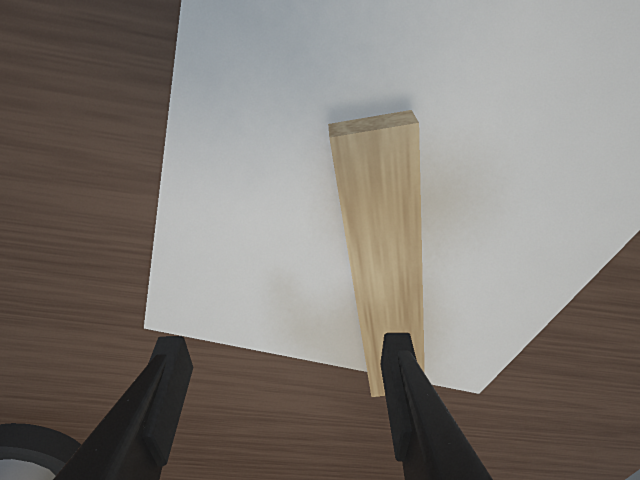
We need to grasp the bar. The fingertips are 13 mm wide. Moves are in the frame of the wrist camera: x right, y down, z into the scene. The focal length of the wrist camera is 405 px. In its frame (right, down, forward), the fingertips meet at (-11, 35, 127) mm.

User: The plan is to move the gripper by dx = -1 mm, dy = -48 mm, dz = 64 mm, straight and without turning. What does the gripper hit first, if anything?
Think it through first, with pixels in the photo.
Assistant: Path of the gripper's tip: (285, 350) to (294, 212)
Height above the table: 104 mm to 24 mm
Nothing is in the way.
Answer: Nothing

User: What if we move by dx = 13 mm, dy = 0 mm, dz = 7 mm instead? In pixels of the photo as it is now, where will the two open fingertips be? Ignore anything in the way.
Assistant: (235, 346) and (417, 343)

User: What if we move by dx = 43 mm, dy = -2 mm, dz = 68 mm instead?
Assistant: (325, 307) and (450, 305)

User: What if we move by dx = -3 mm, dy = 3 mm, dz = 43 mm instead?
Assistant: (214, 331) and (357, 329)

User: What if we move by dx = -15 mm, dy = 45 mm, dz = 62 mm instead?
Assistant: (200, 411) and (329, 409)
